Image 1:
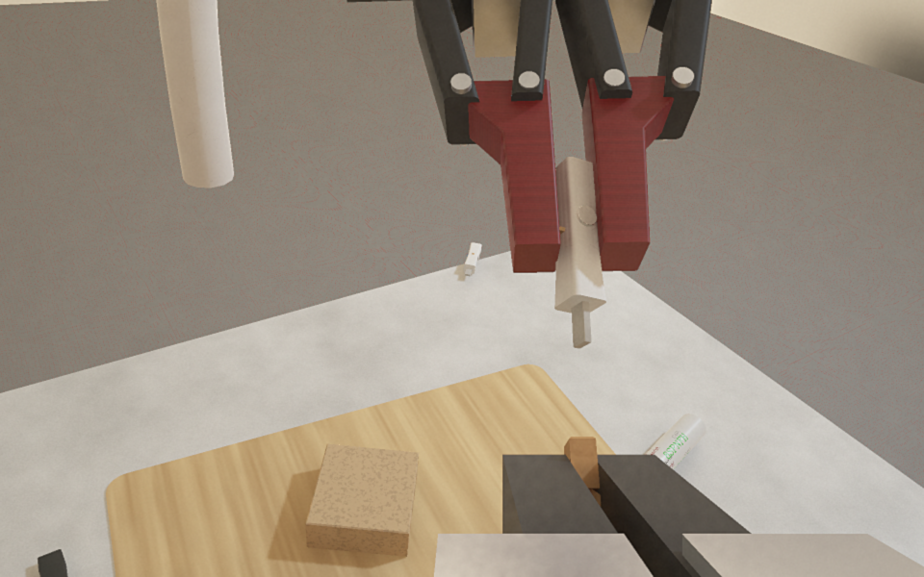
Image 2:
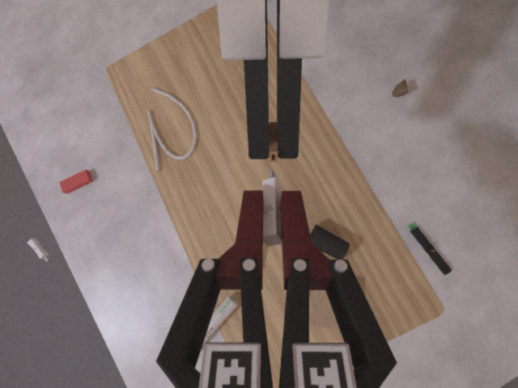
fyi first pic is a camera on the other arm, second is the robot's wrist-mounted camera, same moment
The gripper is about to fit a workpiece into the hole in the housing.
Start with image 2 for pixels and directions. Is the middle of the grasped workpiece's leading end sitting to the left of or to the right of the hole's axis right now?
Left
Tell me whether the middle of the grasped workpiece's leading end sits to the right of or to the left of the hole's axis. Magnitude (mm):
Left, 1 mm
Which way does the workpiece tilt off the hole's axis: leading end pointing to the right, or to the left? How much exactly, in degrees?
Right, 1 degree
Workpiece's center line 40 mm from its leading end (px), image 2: (271,236)
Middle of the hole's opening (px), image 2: (273,157)
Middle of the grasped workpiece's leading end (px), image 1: (582,345)
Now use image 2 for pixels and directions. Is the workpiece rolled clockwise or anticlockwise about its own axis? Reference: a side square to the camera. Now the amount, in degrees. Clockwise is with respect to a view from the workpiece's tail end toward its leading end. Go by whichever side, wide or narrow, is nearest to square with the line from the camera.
Can't tell exactly from this view: probably between 15 degrees anticlockwise and 58 degrees anticlockwise. A closer look or another angle would help.
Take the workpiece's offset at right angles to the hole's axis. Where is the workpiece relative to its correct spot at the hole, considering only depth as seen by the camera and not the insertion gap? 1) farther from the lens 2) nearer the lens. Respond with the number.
2
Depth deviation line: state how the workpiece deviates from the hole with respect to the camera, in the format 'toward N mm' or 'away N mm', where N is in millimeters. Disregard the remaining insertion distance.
toward 6 mm
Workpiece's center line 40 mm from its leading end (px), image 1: (573,177)
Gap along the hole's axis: 18 mm
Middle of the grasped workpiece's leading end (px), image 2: (272,171)
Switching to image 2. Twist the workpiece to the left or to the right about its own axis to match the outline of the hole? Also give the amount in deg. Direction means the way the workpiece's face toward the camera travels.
Hard to tell from this view: probably between 2 degrees left and 37 degrees right. A closer look or another angle would help.
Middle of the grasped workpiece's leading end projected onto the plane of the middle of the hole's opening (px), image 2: (271,150)
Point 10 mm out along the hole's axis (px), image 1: (575,391)
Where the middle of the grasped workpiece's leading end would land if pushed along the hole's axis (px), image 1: (588,433)
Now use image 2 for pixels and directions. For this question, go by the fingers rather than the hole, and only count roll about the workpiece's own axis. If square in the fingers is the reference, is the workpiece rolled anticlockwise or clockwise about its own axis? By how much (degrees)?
Hard to tell from this view: probably between 7 degrees clockwise and 32 degrees anticlockwise. A closer look or another angle would help.
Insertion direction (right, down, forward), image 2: [0.01, -0.78, 0.63]
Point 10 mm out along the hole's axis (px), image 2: (273,169)
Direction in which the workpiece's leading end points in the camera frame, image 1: [-0.02, 0.91, -0.41]
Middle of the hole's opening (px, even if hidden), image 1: (579,440)
